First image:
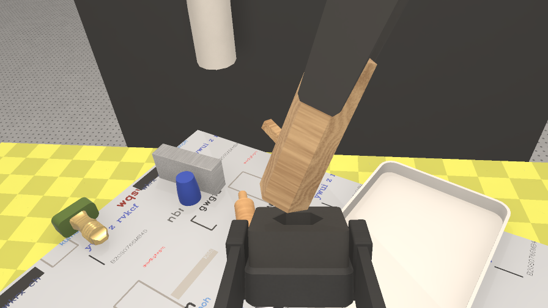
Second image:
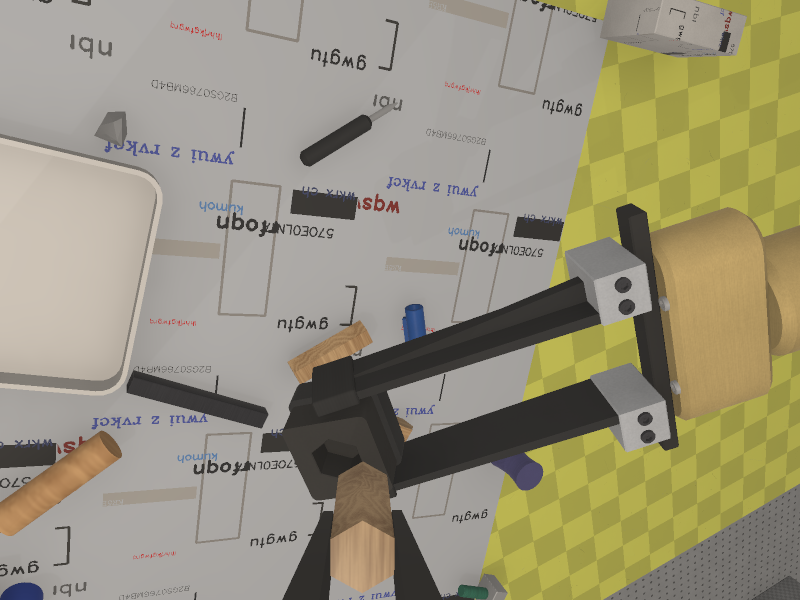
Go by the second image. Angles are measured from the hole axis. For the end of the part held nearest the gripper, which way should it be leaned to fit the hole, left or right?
left

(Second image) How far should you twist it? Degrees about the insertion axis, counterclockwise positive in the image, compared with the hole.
+17

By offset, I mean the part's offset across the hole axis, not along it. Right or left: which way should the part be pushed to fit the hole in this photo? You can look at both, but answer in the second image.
It should be pushed to the left.

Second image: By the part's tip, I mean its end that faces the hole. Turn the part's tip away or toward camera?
toward

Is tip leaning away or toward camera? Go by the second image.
away
